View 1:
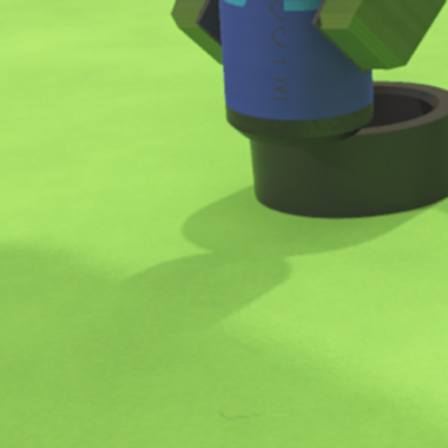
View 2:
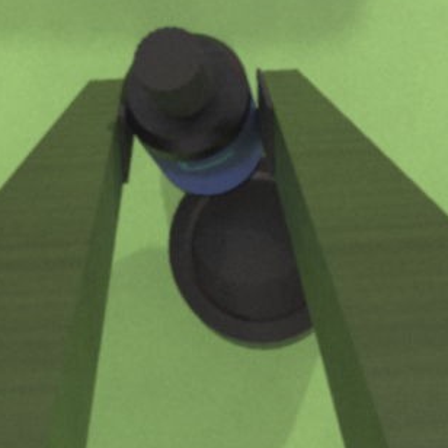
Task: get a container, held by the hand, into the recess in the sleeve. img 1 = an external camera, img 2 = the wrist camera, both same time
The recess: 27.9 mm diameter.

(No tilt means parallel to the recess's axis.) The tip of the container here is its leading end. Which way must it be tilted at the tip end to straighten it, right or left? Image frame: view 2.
left

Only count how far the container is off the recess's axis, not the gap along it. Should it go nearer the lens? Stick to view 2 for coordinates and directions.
Yes

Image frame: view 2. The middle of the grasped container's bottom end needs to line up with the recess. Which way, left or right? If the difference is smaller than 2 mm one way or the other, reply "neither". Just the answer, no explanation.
Right

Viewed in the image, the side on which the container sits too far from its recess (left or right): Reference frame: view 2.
Left

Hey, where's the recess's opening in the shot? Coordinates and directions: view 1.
(353, 106)

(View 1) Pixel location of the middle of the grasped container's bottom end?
(300, 127)

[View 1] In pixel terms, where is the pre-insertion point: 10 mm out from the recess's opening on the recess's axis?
(349, 50)

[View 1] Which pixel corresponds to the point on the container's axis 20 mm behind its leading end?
(296, 6)

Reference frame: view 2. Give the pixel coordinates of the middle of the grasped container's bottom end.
(211, 146)

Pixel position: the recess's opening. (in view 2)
(257, 243)

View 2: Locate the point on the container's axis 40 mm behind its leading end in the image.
(173, 71)

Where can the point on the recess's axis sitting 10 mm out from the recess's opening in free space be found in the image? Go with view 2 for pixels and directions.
(255, 232)

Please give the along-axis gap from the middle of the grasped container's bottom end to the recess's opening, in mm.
2.4 mm

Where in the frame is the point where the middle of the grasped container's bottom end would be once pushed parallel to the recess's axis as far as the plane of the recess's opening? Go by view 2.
(212, 149)

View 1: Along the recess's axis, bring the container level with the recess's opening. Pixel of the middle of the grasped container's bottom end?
(301, 141)
